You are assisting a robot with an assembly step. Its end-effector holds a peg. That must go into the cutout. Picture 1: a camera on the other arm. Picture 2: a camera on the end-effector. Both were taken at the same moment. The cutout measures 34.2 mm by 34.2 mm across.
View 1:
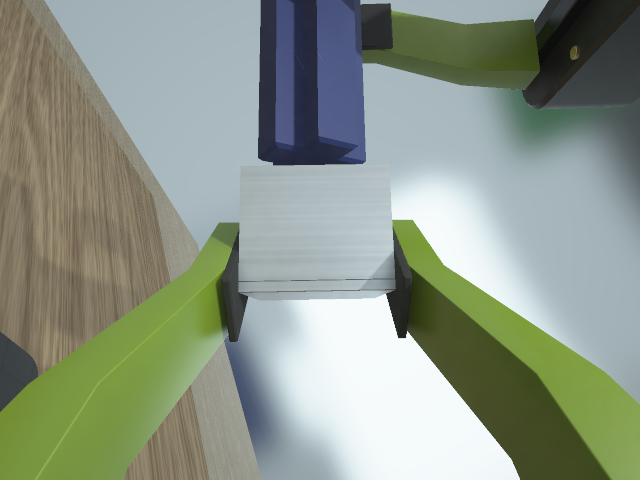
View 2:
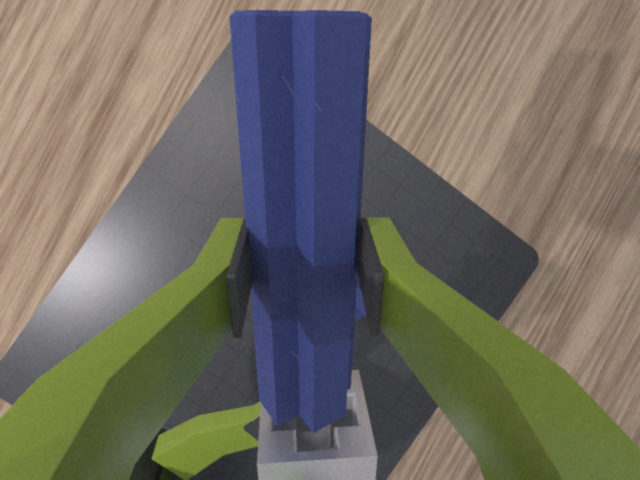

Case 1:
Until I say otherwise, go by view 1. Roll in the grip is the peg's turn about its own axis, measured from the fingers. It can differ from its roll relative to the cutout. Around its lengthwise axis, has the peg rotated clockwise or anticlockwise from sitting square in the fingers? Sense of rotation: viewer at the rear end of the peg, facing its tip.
Anticlockwise

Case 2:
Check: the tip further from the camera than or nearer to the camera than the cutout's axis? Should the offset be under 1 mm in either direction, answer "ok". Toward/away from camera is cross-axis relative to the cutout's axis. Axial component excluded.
Nearer

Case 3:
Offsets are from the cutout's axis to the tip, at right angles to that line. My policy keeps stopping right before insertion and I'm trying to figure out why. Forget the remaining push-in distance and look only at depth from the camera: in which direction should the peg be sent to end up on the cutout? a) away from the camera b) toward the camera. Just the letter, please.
a

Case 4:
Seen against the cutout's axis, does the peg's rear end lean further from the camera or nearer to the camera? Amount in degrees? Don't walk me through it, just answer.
Further, 1°

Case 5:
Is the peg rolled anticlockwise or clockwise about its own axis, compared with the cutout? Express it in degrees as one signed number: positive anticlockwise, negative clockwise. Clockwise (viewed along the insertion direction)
29

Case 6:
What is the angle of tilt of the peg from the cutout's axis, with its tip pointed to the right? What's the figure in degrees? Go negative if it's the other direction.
0

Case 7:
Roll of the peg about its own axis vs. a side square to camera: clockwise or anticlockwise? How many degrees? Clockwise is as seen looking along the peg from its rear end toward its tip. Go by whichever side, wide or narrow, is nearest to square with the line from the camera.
Anticlockwise, 29°
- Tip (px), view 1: (312, 162)
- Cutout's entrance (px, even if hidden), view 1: (315, 187)
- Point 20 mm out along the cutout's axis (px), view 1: (314, 133)
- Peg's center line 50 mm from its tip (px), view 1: (311, 32)
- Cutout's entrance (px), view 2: (314, 411)
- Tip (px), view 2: (305, 396)
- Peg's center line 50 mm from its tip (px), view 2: (305, 290)
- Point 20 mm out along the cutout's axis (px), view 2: (313, 374)
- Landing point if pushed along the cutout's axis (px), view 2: (306, 410)
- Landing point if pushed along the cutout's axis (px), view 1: (313, 185)
